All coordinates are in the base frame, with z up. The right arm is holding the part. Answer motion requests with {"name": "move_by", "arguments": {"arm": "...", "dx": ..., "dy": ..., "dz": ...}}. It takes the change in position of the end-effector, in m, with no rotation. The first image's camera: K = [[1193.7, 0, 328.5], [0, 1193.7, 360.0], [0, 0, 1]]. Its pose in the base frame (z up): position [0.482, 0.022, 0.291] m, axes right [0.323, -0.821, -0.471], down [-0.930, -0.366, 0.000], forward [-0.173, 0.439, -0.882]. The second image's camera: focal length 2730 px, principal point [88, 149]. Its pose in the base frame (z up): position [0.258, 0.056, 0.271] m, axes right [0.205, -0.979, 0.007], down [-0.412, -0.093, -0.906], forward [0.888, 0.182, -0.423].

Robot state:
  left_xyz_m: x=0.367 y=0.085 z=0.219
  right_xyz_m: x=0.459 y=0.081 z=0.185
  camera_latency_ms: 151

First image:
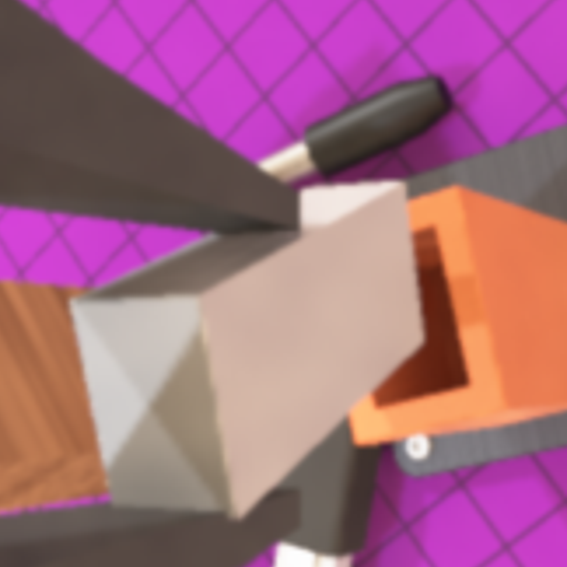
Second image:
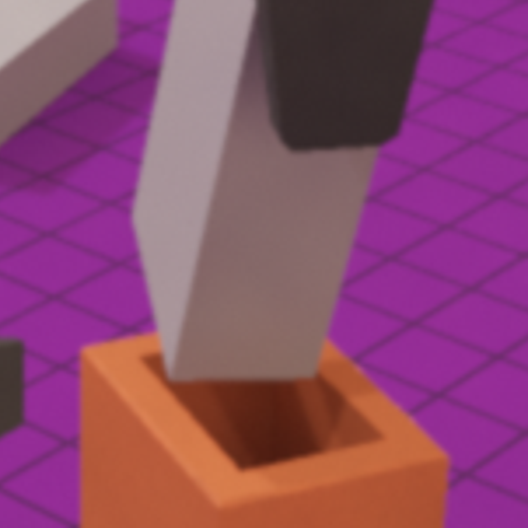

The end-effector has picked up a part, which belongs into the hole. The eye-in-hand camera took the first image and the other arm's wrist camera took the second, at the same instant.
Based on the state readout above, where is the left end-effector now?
x=0.367 y=0.085 z=0.219

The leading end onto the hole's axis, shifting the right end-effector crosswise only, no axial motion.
{"name": "move_by", "arguments": {"arm": "right", "dx": -0.005, "dy": -0.004, "dz": 0.000}}
